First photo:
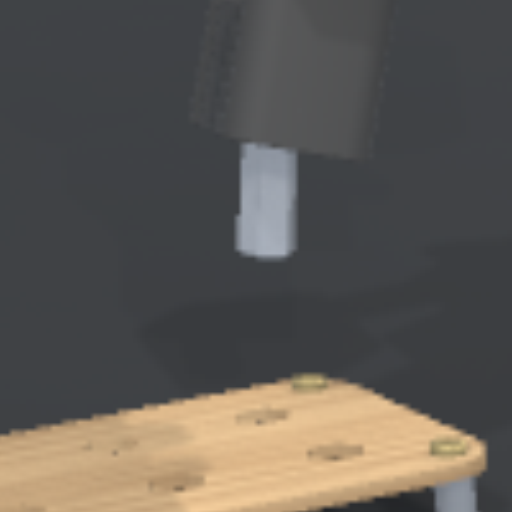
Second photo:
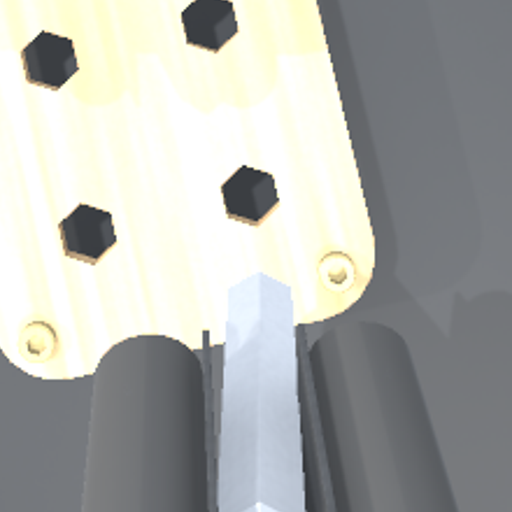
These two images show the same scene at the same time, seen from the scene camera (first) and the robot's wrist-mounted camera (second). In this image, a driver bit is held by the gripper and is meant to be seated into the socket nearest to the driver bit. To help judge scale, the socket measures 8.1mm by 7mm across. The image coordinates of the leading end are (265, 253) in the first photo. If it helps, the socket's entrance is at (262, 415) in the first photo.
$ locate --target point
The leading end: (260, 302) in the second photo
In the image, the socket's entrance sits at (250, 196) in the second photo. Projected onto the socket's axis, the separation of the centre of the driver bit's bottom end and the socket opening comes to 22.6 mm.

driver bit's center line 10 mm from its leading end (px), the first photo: (268, 183)
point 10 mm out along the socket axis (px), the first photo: (253, 346)
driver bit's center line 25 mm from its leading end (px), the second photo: (261, 496)
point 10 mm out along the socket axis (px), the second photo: (250, 224)
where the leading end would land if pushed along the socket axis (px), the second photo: (257, 224)
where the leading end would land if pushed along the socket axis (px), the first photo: (286, 410)

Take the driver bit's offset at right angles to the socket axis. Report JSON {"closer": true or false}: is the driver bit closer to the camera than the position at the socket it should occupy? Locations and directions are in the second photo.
{"closer": false}

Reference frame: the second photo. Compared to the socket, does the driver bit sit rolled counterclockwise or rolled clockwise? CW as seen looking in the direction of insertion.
clockwise

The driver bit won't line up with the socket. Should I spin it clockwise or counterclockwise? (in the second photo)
Spin it 11° counterclockwise.

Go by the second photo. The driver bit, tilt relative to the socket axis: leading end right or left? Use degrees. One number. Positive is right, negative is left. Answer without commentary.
1

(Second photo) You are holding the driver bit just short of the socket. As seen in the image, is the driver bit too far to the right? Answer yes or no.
Yes

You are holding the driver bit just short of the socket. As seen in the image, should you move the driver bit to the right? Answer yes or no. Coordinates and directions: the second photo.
No

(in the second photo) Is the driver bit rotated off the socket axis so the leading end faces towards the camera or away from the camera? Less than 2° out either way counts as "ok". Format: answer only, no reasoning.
towards
